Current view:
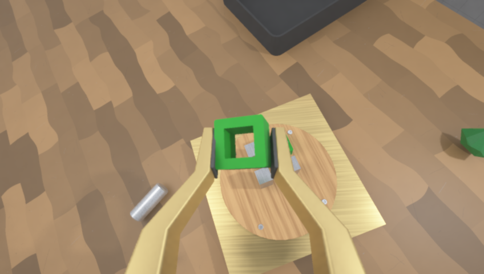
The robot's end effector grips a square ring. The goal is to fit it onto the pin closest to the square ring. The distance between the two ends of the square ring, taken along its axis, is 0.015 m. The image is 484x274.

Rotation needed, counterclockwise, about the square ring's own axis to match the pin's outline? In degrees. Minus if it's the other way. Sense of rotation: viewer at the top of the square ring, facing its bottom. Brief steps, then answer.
Across its bottom, its midline runs from [247, 124] to [249, 168]
Matched to the pin, that would run from [240, 126] to [256, 167]
So it's rolled about 20° clockwise
=> 20
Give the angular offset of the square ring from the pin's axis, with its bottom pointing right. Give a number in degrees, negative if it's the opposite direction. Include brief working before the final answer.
Bottom at [248, 146]
10 mm back along its center line: [242, 143]
If it were straight, that would be at [245, 139]
The difference has a component of 3.4 px left
At about 2.37 px/mm, that's 3.4 / 2.37 = 1.4 mm
Its top leans asin(1.4 / 10) = 8° that way, so its bottom points right
=> 8
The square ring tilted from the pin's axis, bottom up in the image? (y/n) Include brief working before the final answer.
Bottom at [248, 146]
10 mm back along its center line: [242, 143]
If it were straight, that would be at [245, 139]
The difference has a component of 4.2 px down in the image
At about 2.26 px/mm, that's 4.2 / 2.26 = 1.9 mm
Its top leans asin(1.9 / 10) = 11° that way, so its bottom points up in the image
=> yes
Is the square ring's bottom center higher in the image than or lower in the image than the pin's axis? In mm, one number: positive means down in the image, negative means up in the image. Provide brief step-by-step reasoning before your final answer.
Bottom at [248, 146], pin at [263, 175]
Gap along the axis ≈ 83.4 mm
Pushed straight on, it lands at [258, 176]
Its miss has a component of 1.5 px down in the image
Scale that way ≈ 1.22 px/mm
Offset = 1.5 / 1.22 = 1.2 mm
=> 1.2
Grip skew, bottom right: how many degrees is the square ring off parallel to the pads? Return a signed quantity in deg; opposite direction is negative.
15
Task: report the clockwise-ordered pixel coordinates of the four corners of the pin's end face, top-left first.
[254, 171], [267, 166], [273, 179], [259, 184]
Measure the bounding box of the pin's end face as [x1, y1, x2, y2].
[254, 166, 273, 184]
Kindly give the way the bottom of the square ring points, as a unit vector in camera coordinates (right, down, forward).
[0.27, 0.15, 0.95]
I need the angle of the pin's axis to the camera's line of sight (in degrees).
10
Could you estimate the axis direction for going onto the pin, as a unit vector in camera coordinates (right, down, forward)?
[0.13, 0.34, 0.93]
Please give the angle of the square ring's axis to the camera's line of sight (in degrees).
15
